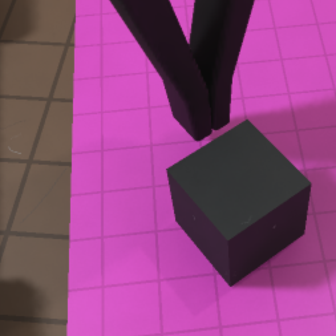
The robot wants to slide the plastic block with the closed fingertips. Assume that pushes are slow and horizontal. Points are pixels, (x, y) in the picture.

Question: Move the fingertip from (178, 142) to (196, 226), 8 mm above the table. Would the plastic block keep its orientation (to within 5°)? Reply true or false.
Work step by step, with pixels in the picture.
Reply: In the picture, it goes mostly down.
The center of mass is at (238, 203). Projected to the push's height, it's at (239, 215).
The push's line passes left of the center of mass.
Pushing down, left of the center of mass, turns it counterclockwise.
Answer: false
